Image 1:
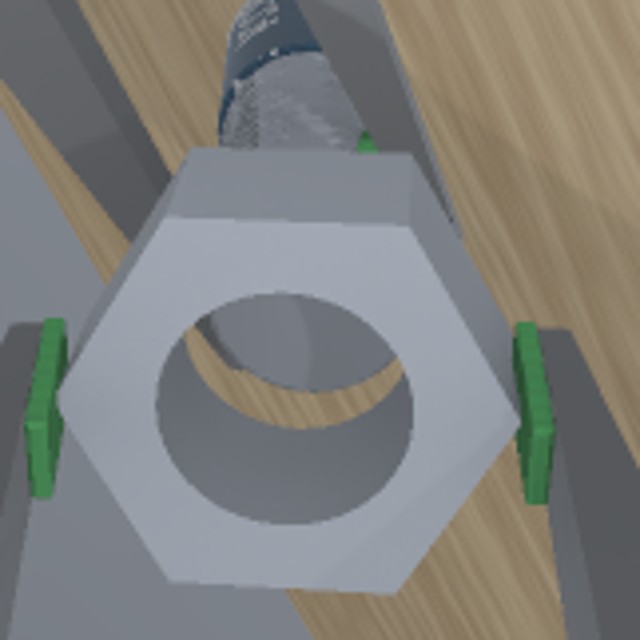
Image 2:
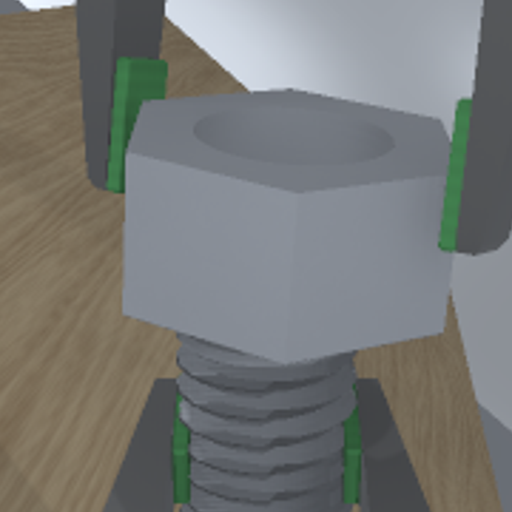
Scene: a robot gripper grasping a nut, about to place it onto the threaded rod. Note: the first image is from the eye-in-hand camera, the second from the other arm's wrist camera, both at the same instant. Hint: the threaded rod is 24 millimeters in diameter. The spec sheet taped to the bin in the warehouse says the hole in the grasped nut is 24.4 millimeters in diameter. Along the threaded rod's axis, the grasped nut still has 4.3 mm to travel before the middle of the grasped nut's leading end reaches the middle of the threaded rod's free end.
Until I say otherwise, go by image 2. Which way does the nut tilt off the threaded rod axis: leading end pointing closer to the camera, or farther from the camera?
Farther
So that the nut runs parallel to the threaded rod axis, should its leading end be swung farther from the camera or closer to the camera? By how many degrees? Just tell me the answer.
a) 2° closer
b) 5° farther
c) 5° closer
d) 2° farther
a
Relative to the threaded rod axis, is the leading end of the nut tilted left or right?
Left
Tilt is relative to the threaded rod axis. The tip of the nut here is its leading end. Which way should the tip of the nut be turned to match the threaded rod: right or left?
Right
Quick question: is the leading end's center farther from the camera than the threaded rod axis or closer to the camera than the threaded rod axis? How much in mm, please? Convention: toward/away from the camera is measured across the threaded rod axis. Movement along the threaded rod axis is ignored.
Farther, 0.2 mm
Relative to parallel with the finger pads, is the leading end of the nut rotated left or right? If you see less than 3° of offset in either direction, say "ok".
Left
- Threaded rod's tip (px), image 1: (314, 297)
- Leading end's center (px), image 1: (298, 323)
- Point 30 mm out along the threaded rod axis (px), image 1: (317, 426)
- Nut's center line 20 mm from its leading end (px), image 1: (284, 410)
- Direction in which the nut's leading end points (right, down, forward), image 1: [0.11, -0.36, 0.93]
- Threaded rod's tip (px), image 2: (266, 321)
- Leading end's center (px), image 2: (282, 289)
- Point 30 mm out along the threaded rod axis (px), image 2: (266, 89)
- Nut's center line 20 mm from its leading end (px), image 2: (293, 137)
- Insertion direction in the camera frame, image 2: [0.00, 0.93, 0.37]
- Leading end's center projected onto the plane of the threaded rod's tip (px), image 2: (282, 320)
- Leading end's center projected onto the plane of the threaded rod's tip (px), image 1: (298, 307)
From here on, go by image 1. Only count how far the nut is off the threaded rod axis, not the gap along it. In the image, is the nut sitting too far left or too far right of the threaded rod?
Left
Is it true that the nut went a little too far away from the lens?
Yes
